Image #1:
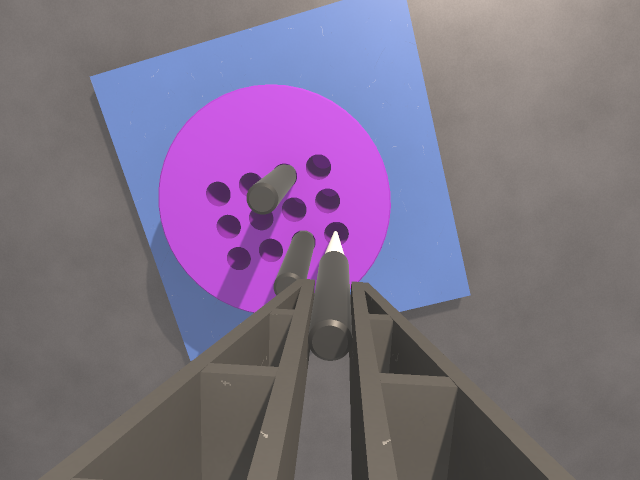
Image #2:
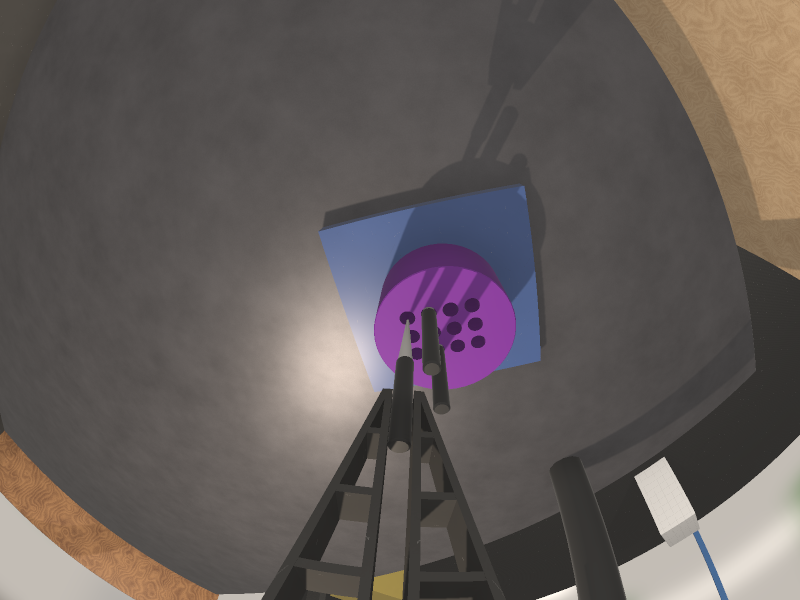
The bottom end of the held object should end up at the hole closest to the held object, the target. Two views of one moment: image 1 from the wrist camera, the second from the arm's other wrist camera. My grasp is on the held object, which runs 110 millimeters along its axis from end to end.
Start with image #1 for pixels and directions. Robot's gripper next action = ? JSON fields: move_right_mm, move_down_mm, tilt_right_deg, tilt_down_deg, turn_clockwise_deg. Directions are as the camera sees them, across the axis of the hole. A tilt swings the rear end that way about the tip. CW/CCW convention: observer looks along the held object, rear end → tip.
{"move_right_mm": 0.3, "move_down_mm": 0.8, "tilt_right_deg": 0, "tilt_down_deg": 0, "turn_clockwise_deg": 0}

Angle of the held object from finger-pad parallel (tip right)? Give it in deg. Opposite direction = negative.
0
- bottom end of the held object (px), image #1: [335, 233]
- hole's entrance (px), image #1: [336, 233]
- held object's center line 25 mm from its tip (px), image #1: [334, 247]
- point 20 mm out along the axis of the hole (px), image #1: [335, 245]
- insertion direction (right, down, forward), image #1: [0.05, -0.23, 0.97]
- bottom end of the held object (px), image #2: [407, 320]
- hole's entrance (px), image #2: [407, 318]
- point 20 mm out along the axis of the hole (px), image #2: [406, 333]
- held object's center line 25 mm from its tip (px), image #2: [406, 340]
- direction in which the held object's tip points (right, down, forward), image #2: [0.05, -0.43, 0.90]
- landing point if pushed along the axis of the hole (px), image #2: [407, 319]
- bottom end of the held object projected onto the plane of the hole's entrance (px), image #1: [335, 232]
